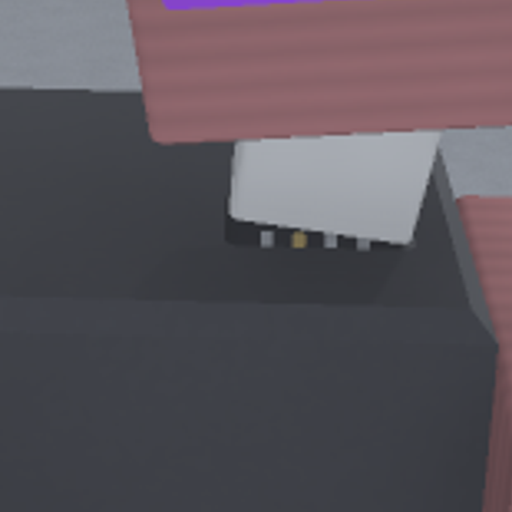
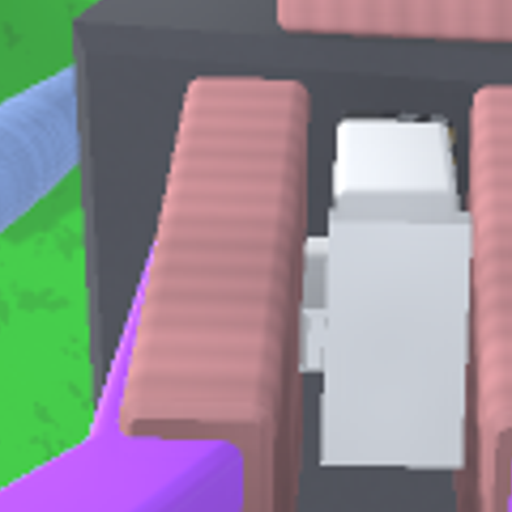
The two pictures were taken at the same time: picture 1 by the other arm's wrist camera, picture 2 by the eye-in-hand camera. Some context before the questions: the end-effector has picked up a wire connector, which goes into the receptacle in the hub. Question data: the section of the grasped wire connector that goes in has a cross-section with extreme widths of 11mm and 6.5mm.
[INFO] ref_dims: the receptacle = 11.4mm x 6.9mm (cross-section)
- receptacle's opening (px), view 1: x=317, y=221
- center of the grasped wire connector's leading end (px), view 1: x=320, y=197
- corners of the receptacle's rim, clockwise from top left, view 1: x=224, y=193, x=404, y=198, x=416, y=250, x=224, y=245
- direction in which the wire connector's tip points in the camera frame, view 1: [-0.14, 0.80, 0.58]
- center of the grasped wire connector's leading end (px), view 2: x=389, y=210
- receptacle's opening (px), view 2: x=398, y=201
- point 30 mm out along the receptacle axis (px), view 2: x=225, y=458
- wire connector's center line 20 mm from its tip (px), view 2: x=395, y=334
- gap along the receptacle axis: 2 mm
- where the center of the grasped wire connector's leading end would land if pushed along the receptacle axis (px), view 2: x=396, y=200
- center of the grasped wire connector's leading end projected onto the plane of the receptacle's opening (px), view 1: x=318, y=220
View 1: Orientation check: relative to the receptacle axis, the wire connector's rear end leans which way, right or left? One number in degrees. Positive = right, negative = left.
+7.7
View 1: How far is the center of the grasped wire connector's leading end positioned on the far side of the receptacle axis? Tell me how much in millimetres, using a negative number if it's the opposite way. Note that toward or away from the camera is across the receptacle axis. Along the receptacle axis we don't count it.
0
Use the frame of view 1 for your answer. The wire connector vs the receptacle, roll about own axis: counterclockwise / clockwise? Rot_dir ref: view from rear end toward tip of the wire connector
clockwise
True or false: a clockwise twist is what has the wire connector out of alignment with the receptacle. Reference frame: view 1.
True
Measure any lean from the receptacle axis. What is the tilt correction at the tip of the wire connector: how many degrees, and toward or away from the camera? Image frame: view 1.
16.2° toward the camera
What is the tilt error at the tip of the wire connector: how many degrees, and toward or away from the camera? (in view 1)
16.2° away from the camera
